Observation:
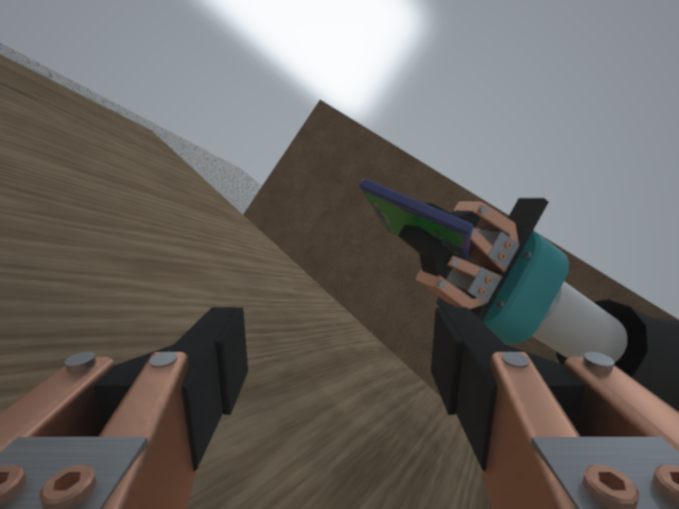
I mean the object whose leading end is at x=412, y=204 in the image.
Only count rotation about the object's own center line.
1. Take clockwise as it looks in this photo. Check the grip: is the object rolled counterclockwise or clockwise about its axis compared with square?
counterclockwise
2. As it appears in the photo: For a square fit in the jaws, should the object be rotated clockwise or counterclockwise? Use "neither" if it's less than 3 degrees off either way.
neither
